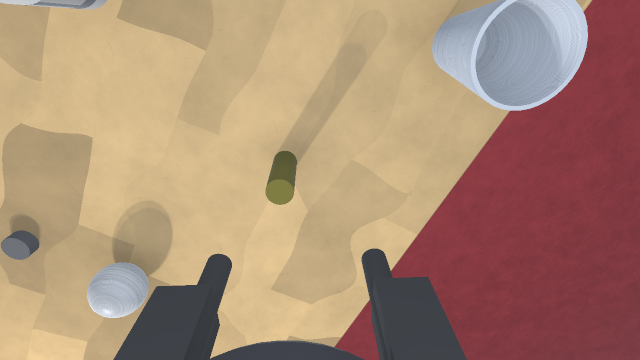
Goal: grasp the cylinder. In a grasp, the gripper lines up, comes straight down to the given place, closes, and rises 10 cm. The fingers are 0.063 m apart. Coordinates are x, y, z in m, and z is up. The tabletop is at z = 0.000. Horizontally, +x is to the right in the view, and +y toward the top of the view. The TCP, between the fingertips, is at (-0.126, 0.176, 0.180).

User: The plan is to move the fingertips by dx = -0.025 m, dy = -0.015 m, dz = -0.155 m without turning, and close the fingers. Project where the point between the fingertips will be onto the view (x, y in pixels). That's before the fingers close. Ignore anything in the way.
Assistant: (275, 166)

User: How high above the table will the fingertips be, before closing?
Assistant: 0.025 m

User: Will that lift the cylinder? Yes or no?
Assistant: Yes
